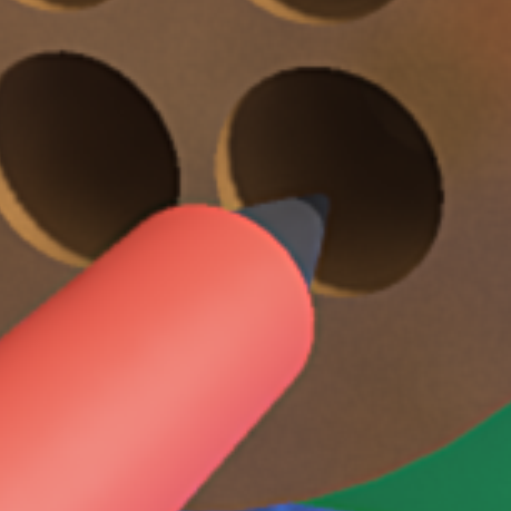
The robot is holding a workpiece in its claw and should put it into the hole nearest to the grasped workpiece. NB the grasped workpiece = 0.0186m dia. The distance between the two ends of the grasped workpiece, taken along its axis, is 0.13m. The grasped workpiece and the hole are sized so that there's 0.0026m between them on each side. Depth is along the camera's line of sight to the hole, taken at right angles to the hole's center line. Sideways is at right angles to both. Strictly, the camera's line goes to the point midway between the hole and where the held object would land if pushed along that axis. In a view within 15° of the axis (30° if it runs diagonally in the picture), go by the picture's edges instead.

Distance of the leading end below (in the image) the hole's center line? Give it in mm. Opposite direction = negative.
0.8
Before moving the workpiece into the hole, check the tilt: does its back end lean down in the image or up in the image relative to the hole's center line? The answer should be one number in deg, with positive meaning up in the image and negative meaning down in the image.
0
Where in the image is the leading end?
(320, 202)
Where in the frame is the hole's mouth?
(326, 184)
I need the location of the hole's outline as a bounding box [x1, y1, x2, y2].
[215, 66, 442, 297]
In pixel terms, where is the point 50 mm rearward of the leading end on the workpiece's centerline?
(70, 443)
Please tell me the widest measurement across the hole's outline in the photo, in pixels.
244 px
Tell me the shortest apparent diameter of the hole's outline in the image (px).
211 px
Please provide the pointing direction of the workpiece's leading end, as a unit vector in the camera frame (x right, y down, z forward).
[0.41, -0.43, 0.80]
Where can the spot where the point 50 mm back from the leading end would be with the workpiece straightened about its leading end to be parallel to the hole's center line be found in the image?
(70, 443)
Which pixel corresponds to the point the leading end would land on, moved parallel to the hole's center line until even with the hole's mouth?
(328, 194)
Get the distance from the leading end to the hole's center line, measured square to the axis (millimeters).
1.0 mm
